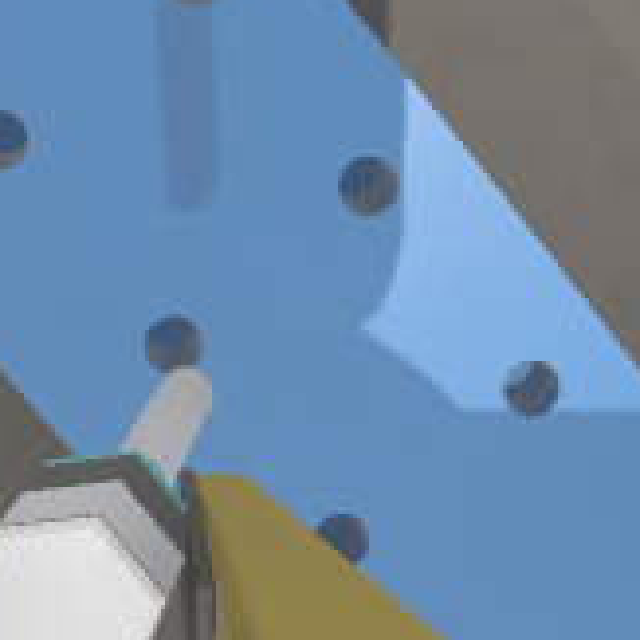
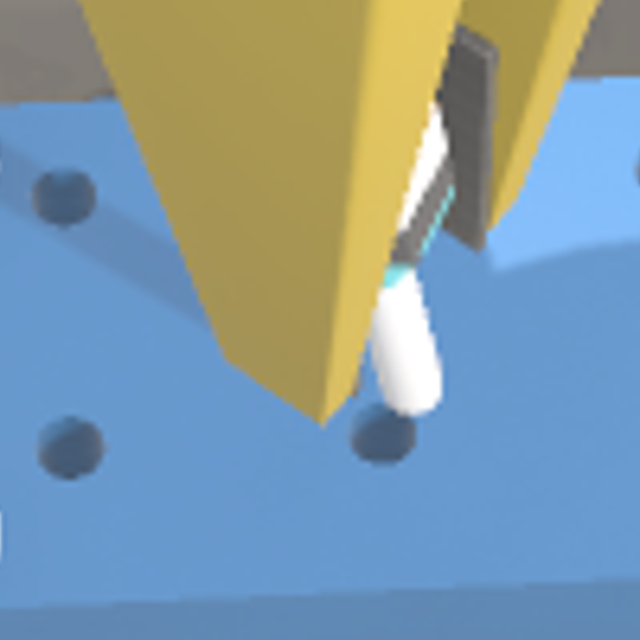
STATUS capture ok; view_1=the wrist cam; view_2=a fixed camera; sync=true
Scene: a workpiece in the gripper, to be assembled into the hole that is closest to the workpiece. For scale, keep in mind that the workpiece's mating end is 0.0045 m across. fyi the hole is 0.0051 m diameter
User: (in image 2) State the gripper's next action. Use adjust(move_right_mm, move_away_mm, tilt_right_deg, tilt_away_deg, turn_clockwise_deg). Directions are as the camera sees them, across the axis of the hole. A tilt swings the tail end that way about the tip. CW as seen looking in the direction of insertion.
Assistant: adjust(-2.0, 0.6, 6, 9, 0)
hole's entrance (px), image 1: (173, 345)
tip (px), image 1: (186, 394)
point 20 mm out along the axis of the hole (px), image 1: (184, 403)
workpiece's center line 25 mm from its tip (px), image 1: (136, 481)
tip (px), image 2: (412, 385)
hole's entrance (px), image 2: (382, 433)
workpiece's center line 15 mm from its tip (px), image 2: (392, 314)
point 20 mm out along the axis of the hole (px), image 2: (385, 302)
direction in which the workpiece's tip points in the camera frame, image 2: [0.11, 0.39, 0.91]
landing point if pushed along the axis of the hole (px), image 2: (410, 442)
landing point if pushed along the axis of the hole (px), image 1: (181, 368)
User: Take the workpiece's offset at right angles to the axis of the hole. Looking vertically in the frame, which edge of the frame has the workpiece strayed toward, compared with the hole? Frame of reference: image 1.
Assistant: The bottom edge
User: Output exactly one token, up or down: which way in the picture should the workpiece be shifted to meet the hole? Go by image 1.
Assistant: up
